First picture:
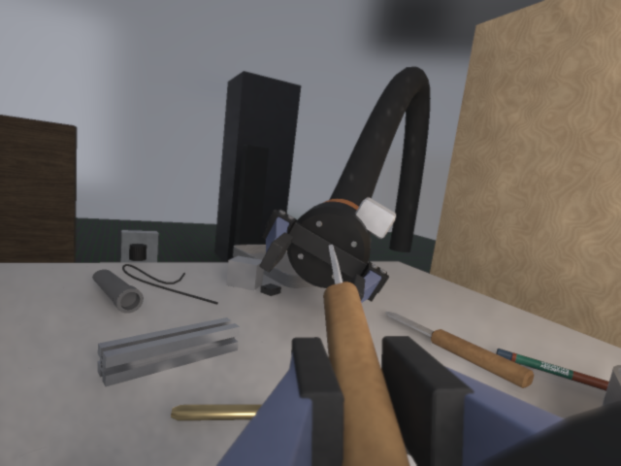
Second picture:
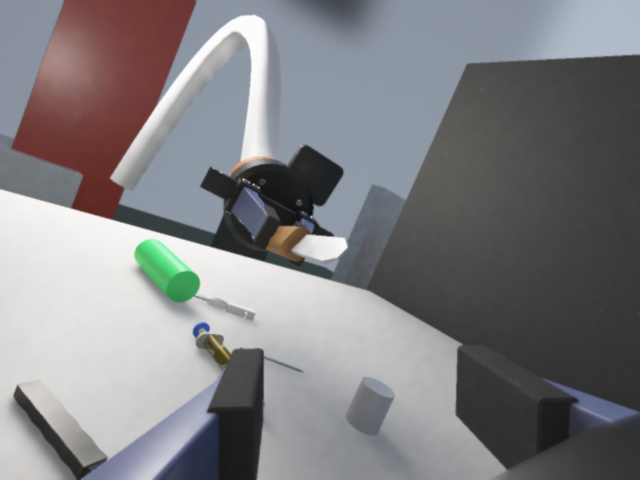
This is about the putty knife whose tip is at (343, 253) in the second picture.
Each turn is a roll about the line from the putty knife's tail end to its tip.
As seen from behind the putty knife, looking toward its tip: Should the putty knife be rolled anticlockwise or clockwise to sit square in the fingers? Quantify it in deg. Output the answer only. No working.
19.5 degrees clockwise
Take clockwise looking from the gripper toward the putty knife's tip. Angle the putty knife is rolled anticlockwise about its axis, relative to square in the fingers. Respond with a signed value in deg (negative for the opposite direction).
19.5
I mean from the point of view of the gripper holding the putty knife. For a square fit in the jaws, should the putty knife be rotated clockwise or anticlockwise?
clockwise
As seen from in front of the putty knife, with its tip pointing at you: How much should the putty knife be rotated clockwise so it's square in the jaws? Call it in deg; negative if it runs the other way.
-19.5
